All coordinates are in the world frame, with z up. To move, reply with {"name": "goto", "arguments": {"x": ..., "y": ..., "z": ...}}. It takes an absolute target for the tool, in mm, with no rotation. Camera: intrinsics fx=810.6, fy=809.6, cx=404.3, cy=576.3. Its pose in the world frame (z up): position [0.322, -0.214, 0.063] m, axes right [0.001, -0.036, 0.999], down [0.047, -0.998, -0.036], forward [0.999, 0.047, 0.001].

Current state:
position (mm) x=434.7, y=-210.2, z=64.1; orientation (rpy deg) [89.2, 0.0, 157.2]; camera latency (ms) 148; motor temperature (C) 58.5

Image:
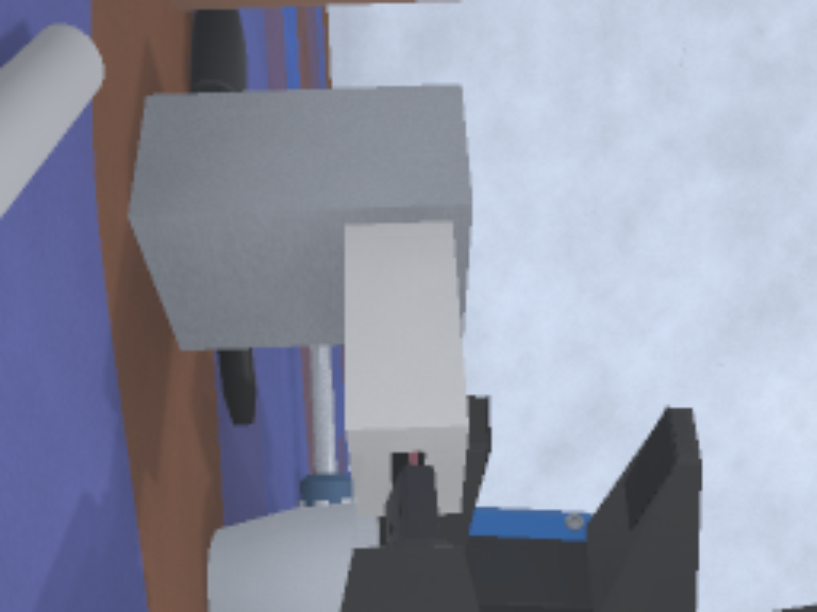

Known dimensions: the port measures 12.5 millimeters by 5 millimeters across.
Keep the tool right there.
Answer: {"name": "goto", "arguments": {"x": 434.7, "y": -210.2, "z": 64.1}}
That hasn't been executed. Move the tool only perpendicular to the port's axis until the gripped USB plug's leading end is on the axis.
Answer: {"name": "goto", "arguments": {"x": 434.7, "y": -210.2, "z": 64.1}}
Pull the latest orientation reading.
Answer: [89.2, 0.0, 157.2]
